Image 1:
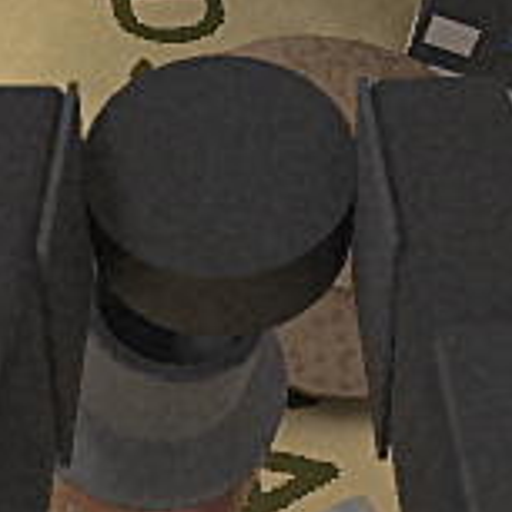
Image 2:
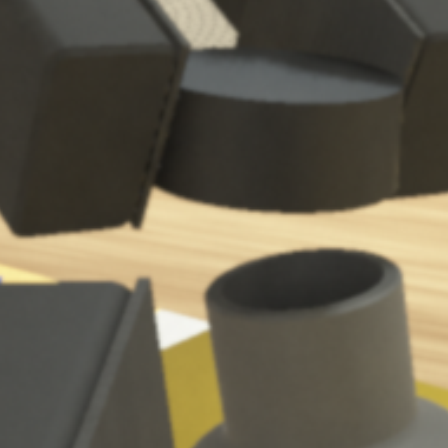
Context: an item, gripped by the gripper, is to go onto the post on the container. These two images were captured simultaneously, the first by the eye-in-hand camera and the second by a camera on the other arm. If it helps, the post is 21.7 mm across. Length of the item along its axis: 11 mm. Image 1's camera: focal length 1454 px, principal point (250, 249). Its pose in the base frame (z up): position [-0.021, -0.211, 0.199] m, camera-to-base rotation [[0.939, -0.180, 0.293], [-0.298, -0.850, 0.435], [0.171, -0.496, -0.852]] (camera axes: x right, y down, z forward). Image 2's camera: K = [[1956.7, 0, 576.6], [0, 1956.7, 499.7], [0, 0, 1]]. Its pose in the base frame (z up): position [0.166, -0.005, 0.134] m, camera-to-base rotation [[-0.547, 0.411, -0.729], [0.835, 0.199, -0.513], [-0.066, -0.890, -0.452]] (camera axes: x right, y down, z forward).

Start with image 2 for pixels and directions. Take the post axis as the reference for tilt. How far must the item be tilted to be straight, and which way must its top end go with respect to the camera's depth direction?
2.2 degrees, top end toward the camera
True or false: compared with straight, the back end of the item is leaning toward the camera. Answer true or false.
false
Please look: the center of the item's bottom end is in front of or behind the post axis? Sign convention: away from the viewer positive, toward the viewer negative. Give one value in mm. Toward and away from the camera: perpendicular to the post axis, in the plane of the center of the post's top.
-2.6
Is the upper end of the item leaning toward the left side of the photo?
No
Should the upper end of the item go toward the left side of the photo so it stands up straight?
Yes
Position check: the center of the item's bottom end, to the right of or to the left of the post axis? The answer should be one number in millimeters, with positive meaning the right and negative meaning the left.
-2.0
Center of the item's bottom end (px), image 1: (221, 225)
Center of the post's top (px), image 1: (176, 291)
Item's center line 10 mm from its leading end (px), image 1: (219, 167)
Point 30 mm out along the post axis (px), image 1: (218, 136)
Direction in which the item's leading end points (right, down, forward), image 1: [0.00, 0.55, 0.84]
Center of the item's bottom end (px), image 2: (269, 180)
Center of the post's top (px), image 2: (303, 280)
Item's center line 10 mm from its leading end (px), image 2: (273, 85)
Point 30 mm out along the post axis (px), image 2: (265, 3)
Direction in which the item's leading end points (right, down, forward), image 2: [-0.10, 0.92, 0.39]
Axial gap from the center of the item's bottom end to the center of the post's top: 12.3 mm
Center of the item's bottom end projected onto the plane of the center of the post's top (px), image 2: (285, 290)
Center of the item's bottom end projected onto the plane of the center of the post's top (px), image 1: (204, 283)
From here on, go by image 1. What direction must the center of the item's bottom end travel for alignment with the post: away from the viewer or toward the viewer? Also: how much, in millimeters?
1.9 mm toward
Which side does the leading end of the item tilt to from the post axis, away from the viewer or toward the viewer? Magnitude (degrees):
0.7° toward
